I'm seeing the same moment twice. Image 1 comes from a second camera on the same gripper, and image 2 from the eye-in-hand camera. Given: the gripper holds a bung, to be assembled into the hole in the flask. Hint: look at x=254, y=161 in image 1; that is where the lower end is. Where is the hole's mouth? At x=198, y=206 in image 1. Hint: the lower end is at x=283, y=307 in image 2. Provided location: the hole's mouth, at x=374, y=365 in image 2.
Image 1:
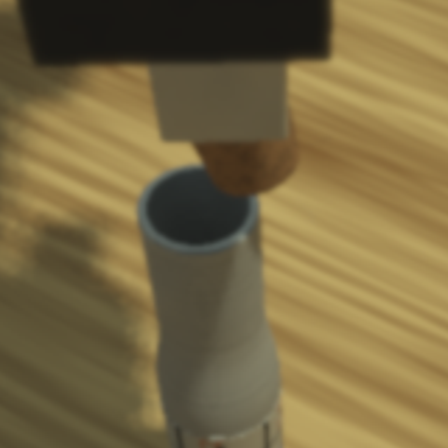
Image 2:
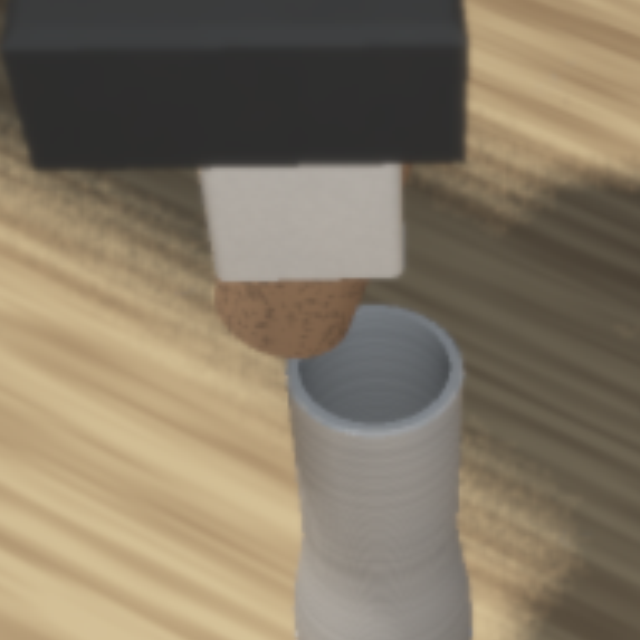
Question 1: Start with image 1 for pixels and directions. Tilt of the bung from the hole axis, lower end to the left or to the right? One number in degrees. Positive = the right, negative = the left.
13.8

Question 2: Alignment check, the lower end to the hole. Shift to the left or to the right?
Left
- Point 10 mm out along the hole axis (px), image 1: x=192, y=155
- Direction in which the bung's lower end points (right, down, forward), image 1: [0.19, 0.53, 0.82]
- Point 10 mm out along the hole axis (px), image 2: x=372, y=292
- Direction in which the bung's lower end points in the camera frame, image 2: [-0.29, 0.54, 0.79]
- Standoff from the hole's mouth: 8.5 mm
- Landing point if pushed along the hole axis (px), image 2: x=289, y=369
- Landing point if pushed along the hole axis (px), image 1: x=257, y=203
